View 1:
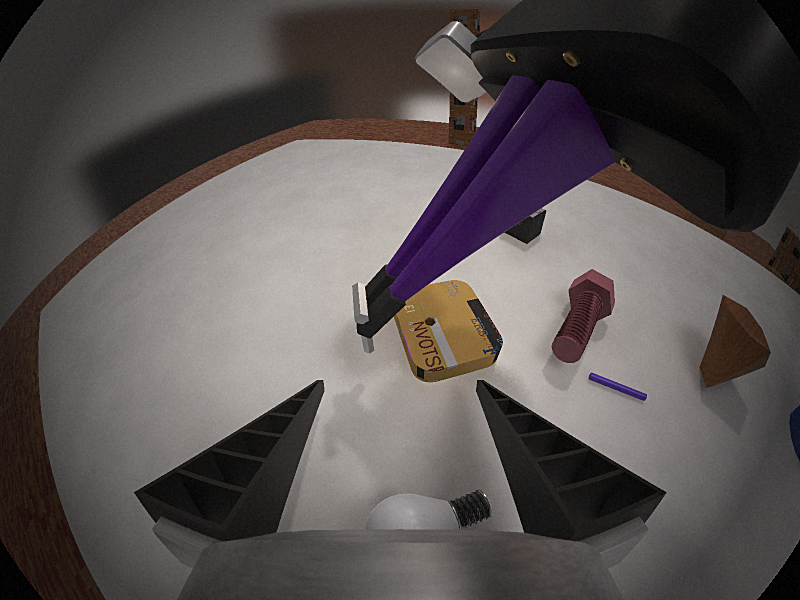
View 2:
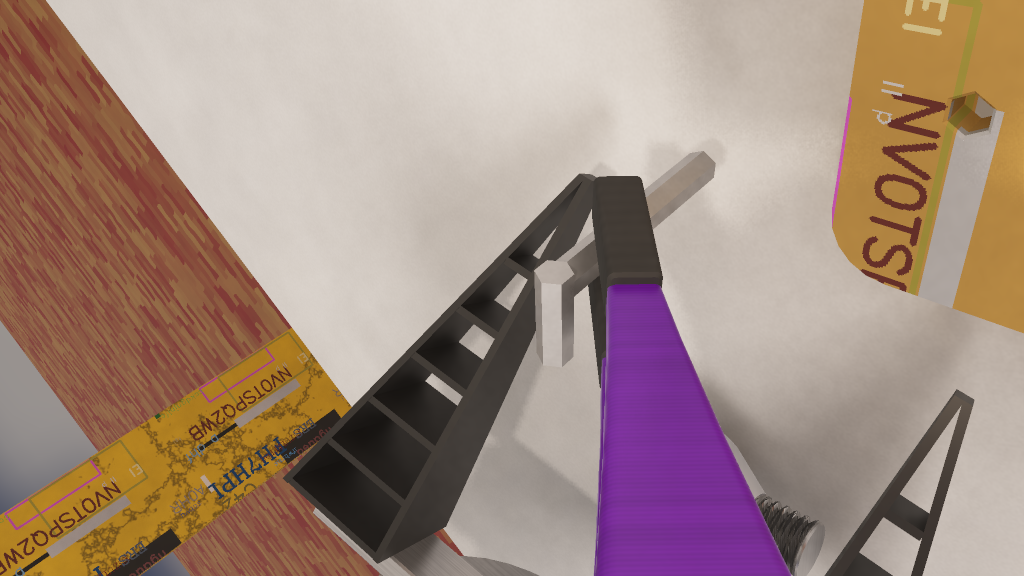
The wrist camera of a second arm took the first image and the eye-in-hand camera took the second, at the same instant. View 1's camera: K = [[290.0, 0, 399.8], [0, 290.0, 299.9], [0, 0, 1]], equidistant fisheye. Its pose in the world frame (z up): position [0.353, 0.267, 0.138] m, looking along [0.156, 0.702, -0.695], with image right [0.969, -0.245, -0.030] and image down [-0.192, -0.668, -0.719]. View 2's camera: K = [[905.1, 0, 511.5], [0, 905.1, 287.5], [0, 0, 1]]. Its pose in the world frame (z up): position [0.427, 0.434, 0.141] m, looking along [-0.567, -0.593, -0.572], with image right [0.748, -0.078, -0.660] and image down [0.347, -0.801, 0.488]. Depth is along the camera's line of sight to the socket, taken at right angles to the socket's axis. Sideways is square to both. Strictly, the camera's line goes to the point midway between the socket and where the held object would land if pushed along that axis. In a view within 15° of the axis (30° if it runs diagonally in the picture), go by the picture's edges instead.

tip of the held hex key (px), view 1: [369, 349]
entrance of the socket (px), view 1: [430, 321]
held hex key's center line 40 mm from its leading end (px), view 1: [359, 293]
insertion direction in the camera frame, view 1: [0.03, 0.72, 0.69]
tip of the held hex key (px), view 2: [703, 164]
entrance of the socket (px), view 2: [968, 116]
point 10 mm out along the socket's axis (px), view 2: [941, 144]
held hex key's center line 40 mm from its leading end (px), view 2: [556, 285]
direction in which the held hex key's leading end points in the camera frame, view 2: [0.66, -0.52, 0.55]
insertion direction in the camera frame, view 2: [0.66, -0.49, 0.57]
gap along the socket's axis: 7.4 mm
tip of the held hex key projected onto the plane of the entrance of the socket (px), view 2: [725, 147]
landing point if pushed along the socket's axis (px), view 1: [370, 357]
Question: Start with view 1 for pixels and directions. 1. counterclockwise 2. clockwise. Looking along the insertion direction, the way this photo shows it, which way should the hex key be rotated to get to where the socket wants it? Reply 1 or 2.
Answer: 1
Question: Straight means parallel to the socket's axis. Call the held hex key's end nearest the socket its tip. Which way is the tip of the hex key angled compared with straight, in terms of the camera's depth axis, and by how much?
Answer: Away from the camera, 2°
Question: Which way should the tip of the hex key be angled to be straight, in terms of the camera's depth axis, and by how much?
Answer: Toward the camera, 2°
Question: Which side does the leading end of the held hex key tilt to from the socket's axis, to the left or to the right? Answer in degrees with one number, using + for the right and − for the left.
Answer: -1
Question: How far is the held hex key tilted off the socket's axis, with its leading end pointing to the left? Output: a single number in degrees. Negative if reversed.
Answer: +1
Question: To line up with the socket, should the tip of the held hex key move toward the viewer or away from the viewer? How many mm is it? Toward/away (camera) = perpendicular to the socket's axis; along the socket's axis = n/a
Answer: away, 23.8 mm
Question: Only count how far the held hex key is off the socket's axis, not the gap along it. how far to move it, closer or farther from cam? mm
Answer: farther, 23.8 mm
